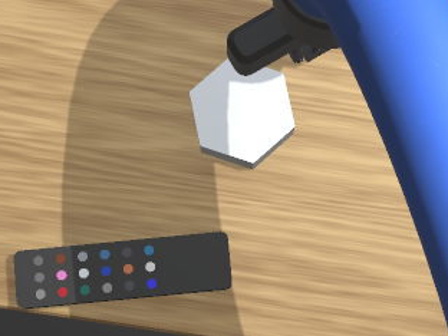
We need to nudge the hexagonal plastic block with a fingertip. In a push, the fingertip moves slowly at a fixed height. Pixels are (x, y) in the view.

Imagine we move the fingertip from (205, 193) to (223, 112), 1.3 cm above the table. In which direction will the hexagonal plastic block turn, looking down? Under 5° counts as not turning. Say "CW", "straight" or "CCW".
CW
